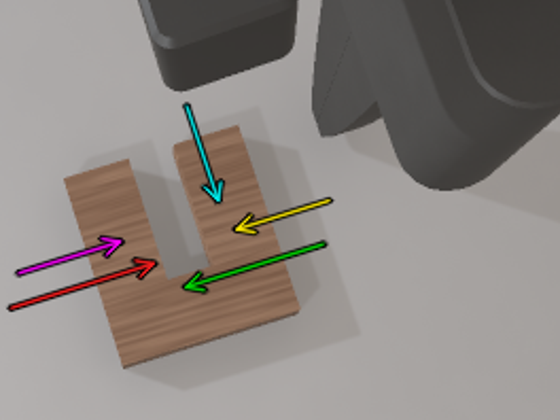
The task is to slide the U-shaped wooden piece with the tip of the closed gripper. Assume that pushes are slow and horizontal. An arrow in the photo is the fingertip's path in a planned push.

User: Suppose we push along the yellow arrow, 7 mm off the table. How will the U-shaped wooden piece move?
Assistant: It slides along with almost no turn.
